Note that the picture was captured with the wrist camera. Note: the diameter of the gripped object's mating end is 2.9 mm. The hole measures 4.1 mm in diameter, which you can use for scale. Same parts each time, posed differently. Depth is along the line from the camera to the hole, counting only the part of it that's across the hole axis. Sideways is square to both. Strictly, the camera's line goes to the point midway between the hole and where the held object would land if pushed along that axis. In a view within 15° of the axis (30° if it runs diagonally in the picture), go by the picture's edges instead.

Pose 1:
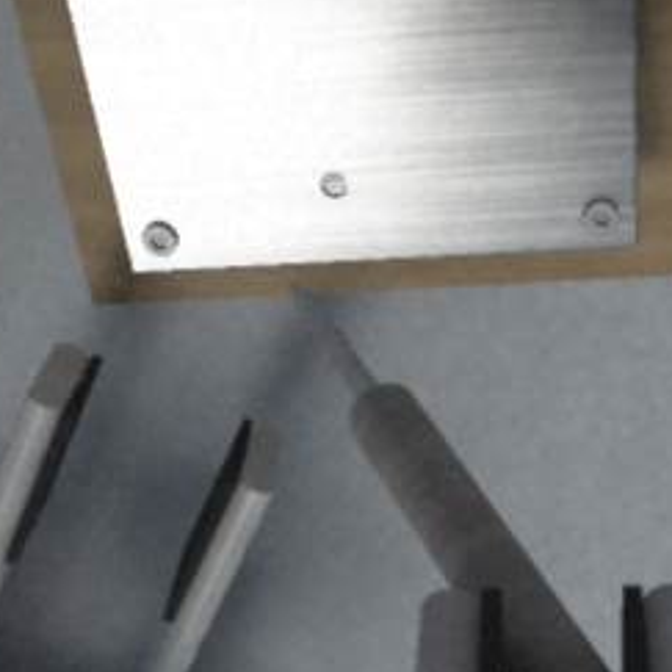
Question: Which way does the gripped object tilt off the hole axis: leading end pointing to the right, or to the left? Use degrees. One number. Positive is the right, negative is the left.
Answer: -27

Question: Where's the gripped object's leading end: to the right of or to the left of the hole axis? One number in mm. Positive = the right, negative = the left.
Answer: -1.3

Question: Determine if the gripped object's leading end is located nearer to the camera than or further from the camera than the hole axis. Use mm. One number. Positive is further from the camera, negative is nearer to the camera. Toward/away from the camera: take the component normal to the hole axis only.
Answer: -3.2

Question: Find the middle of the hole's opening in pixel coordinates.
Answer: (333, 184)

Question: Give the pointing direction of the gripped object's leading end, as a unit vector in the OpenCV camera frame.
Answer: [-0.46, -0.62, 0.64]

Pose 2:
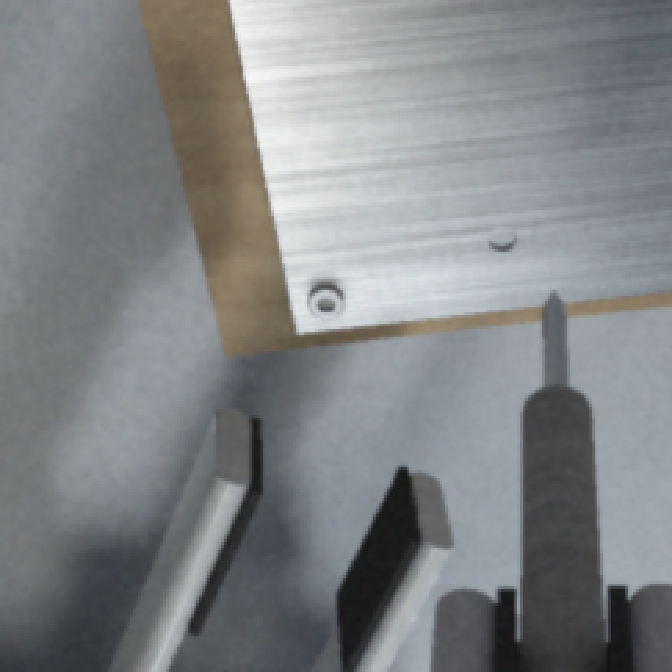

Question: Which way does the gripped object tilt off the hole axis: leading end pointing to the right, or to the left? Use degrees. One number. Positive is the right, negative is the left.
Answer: 6

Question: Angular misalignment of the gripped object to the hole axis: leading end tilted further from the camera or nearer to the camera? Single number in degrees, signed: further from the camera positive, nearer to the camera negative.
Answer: 2

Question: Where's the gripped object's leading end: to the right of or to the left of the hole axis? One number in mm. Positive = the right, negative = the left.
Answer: 5.1

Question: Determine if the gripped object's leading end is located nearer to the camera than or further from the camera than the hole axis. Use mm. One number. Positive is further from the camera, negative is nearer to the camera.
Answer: -5.1

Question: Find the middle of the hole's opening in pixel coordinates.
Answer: (502, 238)

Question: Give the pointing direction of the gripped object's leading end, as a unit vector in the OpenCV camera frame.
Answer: [-0.01, -0.63, 0.78]

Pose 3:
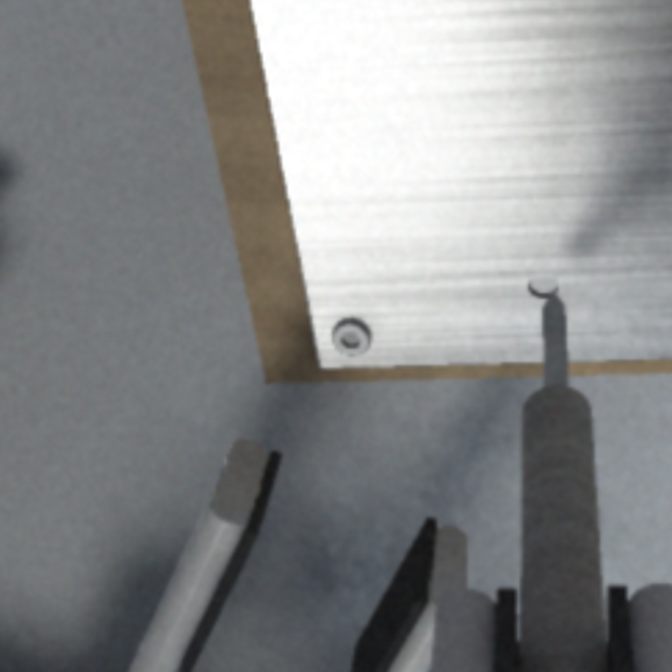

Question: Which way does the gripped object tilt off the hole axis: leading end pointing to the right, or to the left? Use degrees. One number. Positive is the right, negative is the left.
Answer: -4

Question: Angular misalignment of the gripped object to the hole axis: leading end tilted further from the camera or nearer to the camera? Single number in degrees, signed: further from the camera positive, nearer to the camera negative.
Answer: 0

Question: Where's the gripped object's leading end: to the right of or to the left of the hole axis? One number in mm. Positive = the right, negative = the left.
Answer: 1.4

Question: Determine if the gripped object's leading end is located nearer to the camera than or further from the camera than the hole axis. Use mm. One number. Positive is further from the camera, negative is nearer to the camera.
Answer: -2.5

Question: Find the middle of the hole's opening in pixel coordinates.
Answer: (543, 285)

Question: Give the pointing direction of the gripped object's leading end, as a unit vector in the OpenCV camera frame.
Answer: [-0.01, -0.63, 0.78]

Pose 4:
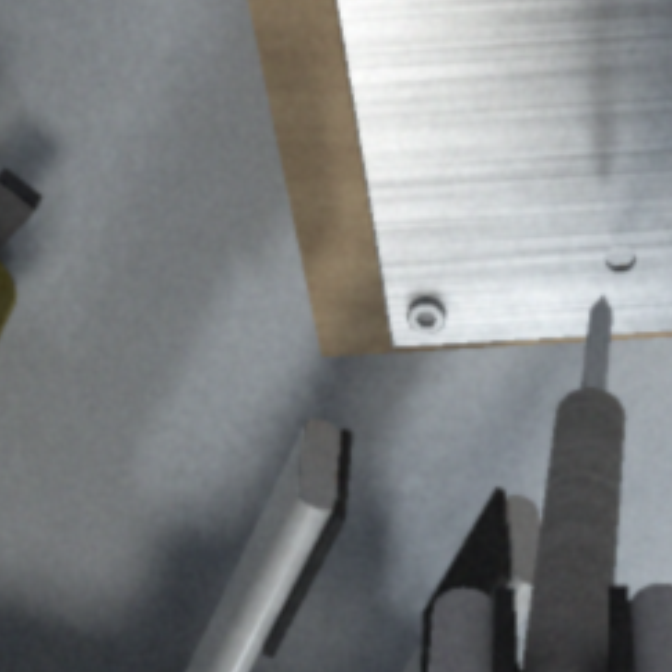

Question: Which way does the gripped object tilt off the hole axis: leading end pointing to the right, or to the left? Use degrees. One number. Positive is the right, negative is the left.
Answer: 5

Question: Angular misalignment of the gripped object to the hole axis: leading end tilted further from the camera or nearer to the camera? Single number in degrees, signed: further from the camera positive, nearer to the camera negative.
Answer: 5

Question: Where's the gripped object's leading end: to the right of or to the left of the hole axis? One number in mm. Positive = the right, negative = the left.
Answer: -2.7

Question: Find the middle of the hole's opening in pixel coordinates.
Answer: (620, 259)

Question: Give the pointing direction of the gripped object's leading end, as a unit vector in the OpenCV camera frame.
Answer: [0.07, -0.62, 0.78]

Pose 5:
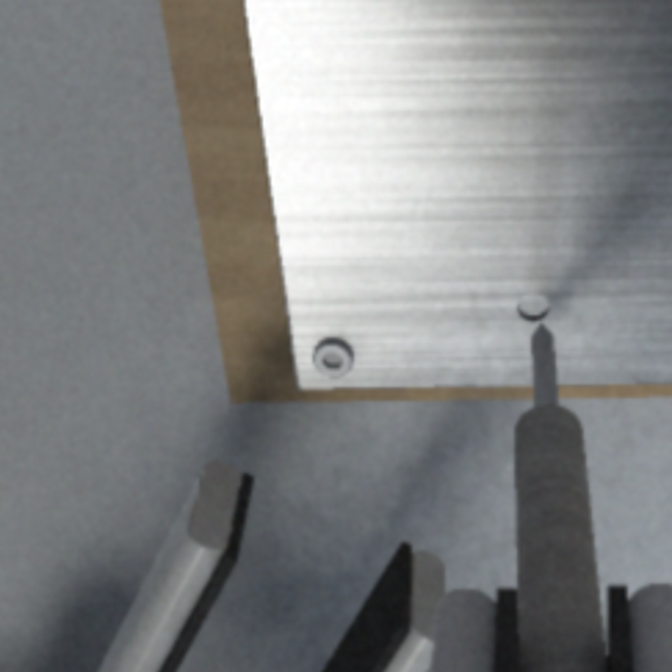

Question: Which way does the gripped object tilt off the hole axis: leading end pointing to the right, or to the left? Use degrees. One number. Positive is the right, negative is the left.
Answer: -1

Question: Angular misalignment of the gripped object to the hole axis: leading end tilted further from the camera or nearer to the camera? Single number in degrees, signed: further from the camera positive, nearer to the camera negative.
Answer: 3

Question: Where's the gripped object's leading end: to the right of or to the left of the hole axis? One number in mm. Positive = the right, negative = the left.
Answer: 1.0

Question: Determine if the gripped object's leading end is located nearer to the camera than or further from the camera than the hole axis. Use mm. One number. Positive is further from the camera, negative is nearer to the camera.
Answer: 1.5

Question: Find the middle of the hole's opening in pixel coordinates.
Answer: (533, 307)

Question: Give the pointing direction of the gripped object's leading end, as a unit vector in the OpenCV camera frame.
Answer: [-0.04, -0.58, 0.82]

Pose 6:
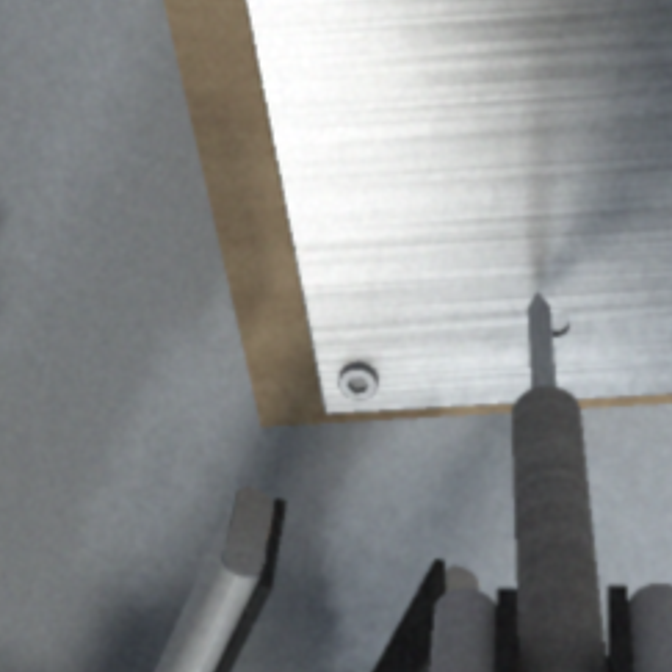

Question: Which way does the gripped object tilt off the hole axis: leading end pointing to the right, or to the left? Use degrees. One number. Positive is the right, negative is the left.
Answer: -2

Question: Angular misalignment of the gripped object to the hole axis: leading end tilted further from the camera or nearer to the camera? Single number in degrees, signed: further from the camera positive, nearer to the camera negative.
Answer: 0

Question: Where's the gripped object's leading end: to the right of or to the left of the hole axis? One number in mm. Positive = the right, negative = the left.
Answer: -2.1

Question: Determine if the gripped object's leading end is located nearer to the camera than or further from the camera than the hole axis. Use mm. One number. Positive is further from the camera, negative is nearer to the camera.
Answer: -4.9

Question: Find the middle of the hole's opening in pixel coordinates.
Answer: (554, 323)

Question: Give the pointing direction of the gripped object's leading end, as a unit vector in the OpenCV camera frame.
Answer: [-0.04, -0.63, 0.78]
